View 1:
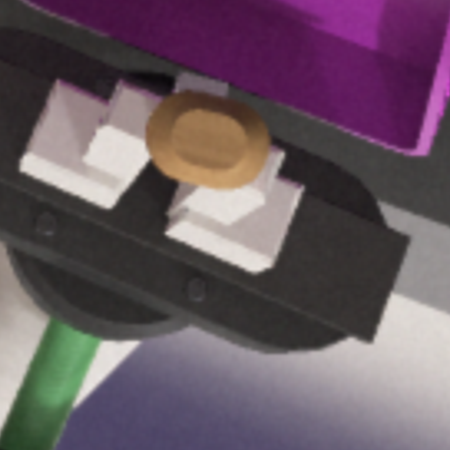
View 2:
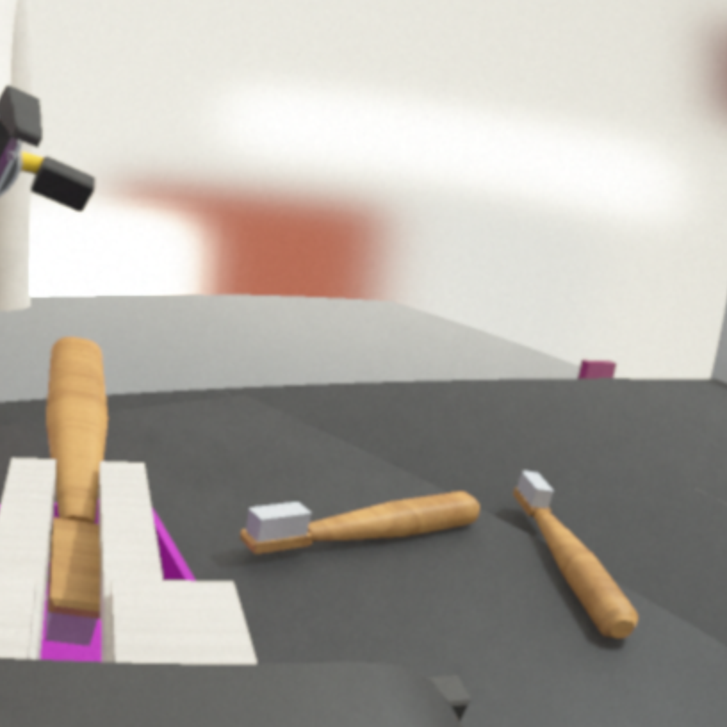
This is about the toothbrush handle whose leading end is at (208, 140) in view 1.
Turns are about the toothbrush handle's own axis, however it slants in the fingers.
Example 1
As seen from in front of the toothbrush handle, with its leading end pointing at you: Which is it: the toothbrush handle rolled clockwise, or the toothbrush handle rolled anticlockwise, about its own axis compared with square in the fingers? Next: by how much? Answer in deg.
Anticlockwise, 9°
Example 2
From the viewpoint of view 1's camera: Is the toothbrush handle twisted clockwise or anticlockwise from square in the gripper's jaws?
Anticlockwise
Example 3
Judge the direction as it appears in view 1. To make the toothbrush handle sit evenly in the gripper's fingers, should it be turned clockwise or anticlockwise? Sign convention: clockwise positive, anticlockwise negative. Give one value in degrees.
9
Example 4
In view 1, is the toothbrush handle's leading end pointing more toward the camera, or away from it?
Toward
